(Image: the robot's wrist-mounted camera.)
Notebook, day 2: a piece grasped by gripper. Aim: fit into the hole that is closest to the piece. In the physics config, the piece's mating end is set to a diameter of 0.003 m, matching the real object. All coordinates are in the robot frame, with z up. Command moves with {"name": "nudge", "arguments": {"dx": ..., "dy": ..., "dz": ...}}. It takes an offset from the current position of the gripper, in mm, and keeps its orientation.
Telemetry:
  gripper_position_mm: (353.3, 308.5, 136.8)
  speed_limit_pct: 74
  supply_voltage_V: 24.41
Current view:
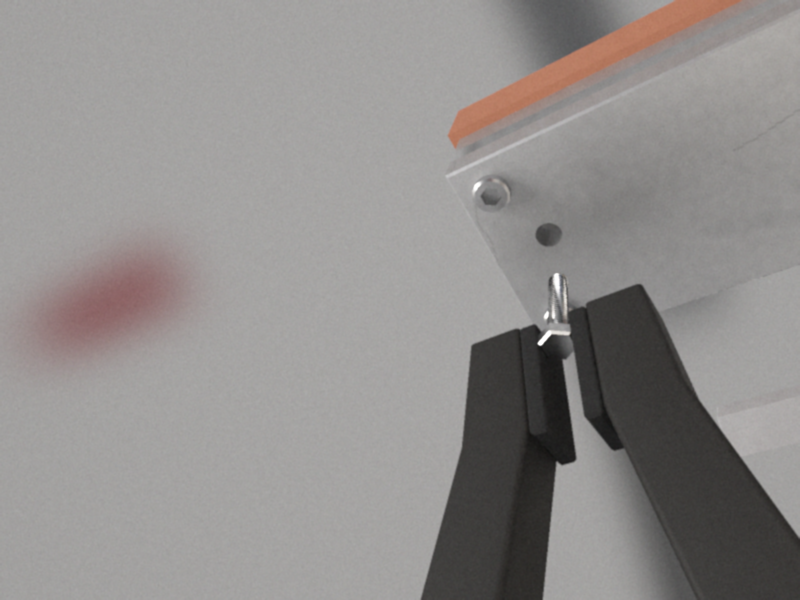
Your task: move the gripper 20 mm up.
{"name": "nudge", "arguments": {"dx": 0.0, "dy": 0.0, "dz": 20.0}}
